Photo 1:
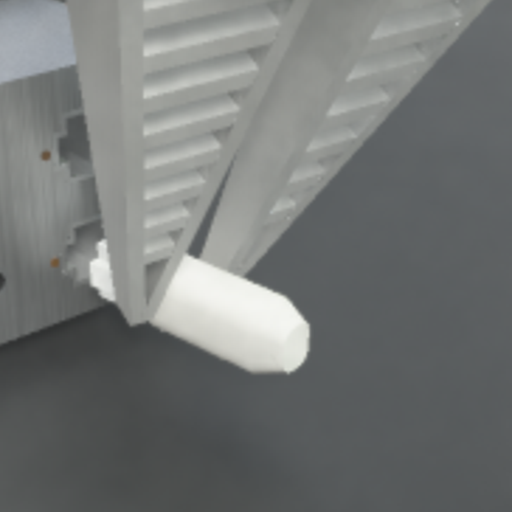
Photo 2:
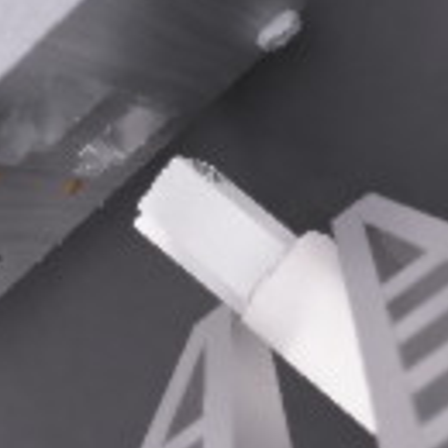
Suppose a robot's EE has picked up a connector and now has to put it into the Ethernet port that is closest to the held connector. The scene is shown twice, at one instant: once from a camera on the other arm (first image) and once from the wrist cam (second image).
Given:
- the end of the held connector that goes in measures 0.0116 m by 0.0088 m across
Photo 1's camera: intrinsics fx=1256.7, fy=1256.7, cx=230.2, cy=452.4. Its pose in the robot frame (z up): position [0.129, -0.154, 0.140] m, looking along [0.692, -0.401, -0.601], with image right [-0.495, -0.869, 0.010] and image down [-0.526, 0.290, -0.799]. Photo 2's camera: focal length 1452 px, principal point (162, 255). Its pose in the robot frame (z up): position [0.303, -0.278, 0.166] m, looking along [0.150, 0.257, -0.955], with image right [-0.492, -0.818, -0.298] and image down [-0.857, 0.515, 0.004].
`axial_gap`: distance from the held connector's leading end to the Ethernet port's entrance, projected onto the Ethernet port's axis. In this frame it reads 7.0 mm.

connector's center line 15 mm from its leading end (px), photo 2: (280, 274)
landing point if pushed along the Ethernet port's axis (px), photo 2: (130, 133)
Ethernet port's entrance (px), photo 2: (130, 133)
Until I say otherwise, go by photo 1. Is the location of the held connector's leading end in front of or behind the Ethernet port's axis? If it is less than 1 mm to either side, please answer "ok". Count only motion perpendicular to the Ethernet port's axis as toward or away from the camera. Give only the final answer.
ok
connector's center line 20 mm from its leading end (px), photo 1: (185, 297)
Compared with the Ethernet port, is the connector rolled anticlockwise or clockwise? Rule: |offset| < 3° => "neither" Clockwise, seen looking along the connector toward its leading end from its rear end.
neither
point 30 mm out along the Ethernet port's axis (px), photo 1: (180, 309)
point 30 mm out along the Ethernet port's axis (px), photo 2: (312, 353)
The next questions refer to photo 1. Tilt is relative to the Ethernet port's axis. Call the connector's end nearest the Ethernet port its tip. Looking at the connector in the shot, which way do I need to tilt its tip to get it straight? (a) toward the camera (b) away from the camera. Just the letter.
b
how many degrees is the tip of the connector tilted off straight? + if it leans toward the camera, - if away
+8°
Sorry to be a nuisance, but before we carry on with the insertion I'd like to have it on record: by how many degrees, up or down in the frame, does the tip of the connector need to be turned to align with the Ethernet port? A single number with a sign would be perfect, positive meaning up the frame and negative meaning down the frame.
+7°
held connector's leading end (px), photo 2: (171, 183)
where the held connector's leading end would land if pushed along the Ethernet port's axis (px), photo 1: (89, 250)
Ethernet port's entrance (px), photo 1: (90, 249)
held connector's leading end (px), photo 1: (109, 263)
